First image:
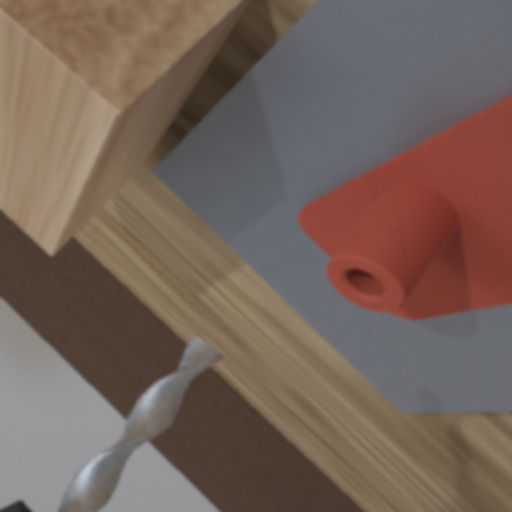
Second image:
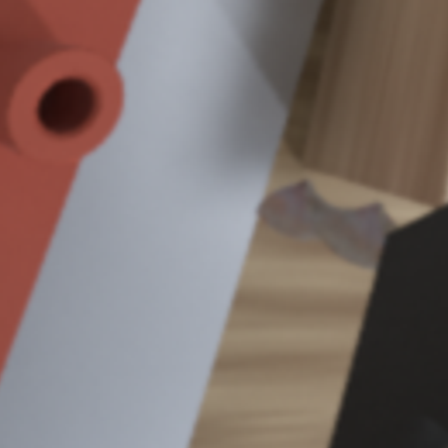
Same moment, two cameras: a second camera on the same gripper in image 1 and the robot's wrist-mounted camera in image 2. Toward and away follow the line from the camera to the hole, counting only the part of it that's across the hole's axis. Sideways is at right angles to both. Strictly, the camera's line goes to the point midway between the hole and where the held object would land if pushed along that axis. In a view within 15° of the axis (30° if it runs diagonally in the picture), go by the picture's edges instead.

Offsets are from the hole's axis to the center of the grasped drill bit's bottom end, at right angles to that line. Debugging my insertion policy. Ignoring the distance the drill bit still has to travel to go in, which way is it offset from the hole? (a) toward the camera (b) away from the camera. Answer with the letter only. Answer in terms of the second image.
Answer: b

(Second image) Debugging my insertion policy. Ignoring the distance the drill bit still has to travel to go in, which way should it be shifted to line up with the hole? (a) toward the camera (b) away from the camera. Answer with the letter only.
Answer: a

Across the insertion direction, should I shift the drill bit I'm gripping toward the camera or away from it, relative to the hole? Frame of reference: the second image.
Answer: I should shift it toward the camera.

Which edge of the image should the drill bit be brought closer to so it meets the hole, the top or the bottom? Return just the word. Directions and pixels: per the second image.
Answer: top

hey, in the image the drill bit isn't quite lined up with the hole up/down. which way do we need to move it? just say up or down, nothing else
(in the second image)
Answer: up

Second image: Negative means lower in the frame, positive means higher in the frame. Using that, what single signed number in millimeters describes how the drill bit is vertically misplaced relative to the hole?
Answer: -2.7 mm
